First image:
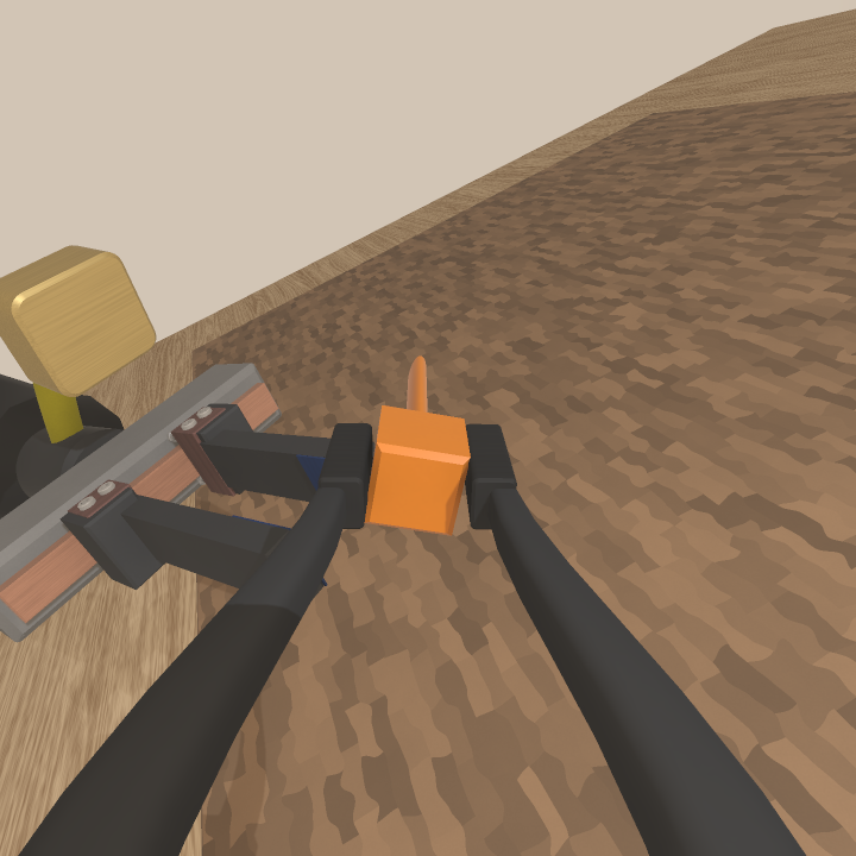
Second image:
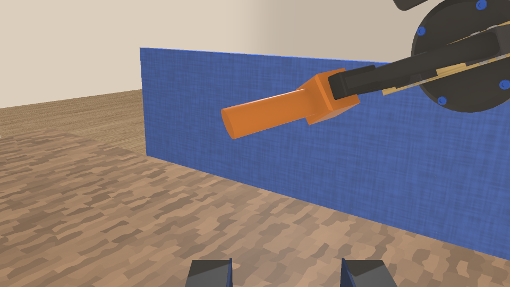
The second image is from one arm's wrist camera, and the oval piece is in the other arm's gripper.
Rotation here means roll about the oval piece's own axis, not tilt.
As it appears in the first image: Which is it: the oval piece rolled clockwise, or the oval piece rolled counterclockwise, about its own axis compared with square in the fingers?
clockwise

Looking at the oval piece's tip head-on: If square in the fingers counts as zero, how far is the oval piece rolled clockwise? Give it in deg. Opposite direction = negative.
-10

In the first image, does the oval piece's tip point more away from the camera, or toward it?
away
